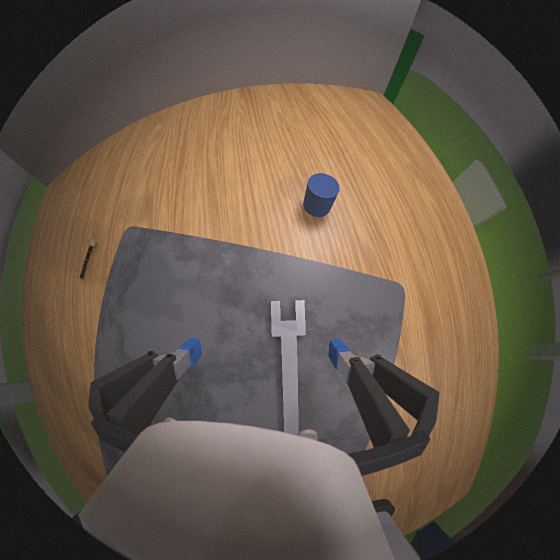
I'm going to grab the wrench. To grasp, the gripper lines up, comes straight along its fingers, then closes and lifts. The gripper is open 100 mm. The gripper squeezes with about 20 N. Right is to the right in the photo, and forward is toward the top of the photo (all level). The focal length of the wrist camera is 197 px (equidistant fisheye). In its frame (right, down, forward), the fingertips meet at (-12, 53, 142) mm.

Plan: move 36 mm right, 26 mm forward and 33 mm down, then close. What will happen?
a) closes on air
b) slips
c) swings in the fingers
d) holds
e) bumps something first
a

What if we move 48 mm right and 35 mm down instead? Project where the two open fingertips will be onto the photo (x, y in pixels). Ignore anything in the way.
(263, 344) and (365, 340)

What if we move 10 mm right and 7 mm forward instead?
(213, 339) and (341, 339)

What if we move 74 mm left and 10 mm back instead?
(132, 347) and (233, 361)

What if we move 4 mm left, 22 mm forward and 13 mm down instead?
(202, 320) and (319, 321)
